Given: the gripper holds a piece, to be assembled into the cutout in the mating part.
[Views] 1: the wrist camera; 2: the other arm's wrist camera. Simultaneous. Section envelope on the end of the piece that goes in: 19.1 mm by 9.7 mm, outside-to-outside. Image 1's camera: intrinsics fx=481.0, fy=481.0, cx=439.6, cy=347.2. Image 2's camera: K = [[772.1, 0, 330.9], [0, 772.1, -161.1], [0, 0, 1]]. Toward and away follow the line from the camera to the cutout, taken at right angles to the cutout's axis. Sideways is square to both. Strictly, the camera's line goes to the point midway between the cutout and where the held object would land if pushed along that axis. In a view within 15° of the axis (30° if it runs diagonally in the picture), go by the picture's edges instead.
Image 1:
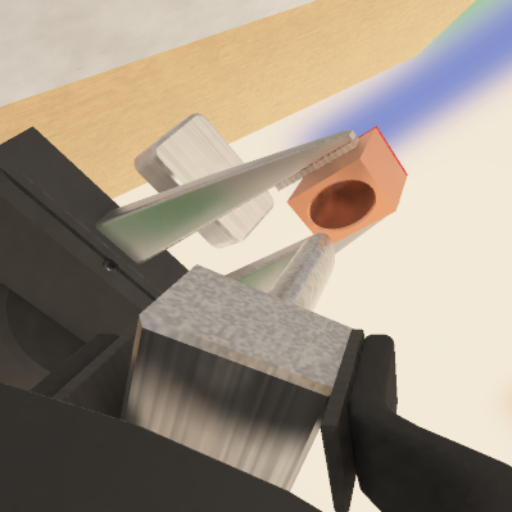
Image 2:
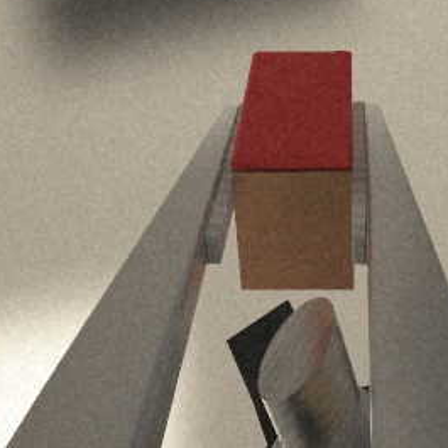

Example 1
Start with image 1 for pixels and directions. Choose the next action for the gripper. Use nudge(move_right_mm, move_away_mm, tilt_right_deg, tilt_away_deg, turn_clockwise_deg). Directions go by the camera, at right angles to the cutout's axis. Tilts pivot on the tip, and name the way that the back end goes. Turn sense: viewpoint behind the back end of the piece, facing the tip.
nudge(-0.4, -3.2, 2, 13, 34)
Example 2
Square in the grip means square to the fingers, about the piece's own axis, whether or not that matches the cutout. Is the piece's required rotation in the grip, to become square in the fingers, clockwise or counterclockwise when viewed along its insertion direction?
Counterclockwise
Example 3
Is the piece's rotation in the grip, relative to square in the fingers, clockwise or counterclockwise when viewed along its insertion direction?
Clockwise
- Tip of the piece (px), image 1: (313, 266)
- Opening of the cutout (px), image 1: (341, 206)
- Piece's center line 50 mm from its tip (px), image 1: (243, 384)
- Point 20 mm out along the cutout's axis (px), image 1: (322, 244)
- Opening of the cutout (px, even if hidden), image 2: (303, 220)
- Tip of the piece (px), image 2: (297, 347)
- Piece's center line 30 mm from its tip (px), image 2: (327, 429)
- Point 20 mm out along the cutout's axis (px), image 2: (307, 309)
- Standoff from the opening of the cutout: 25.7 mm
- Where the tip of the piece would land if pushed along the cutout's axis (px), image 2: (290, 233)
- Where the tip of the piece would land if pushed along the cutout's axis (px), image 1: (338, 215)
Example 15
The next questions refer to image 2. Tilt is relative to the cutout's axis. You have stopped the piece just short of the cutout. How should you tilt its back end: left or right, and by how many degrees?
Left, 9°
